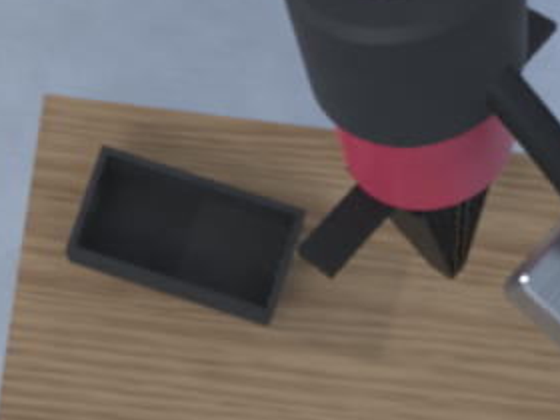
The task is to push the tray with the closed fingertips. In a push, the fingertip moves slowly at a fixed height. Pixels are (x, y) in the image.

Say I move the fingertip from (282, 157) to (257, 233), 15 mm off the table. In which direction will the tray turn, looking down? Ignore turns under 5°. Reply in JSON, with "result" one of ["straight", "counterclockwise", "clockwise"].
{"result": "clockwise"}
